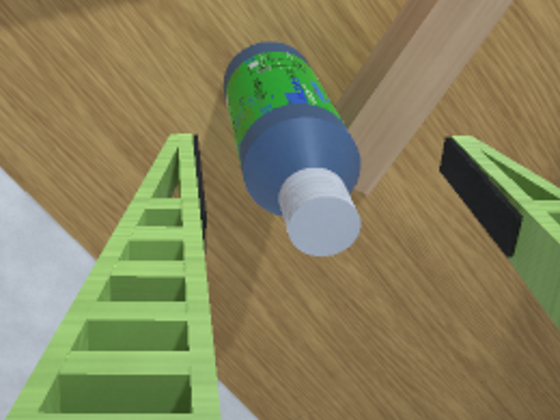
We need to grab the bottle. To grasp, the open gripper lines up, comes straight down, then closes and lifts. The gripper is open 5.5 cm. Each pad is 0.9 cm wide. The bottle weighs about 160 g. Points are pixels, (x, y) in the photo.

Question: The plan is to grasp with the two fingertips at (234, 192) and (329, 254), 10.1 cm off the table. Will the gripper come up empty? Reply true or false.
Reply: true
